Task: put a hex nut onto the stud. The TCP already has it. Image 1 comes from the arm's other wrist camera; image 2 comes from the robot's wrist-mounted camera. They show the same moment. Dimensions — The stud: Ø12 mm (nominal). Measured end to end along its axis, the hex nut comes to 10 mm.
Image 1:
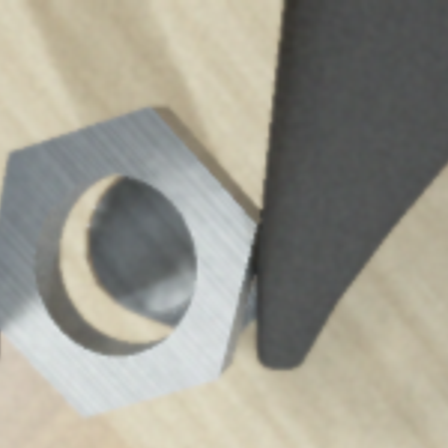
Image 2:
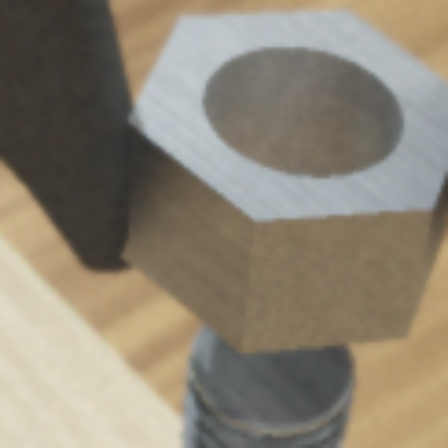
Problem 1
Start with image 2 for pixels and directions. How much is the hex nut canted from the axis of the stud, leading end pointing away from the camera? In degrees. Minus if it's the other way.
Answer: -8
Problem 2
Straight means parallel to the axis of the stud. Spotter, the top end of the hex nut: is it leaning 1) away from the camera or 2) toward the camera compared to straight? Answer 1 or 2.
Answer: 1
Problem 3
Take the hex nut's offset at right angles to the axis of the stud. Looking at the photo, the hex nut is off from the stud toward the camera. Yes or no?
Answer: No
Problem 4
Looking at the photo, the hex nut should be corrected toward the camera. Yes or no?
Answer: Yes
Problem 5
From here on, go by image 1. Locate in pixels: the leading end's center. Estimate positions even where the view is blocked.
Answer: [136, 258]
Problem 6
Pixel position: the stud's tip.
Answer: [151, 241]
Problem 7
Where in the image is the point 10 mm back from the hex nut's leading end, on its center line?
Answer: [115, 267]
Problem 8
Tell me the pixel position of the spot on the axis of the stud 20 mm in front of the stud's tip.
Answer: [111, 213]
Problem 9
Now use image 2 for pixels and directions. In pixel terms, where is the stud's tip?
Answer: [273, 360]
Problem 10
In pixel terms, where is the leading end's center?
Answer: [286, 248]
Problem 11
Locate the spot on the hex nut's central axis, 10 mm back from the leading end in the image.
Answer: [303, 113]
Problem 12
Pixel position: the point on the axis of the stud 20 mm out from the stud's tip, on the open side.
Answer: [306, 136]
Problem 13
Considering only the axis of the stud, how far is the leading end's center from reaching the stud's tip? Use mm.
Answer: 8.4 mm
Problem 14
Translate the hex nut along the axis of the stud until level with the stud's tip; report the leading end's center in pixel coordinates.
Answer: [274, 337]
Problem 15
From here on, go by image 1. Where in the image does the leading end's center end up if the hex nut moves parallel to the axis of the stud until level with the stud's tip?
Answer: [152, 267]
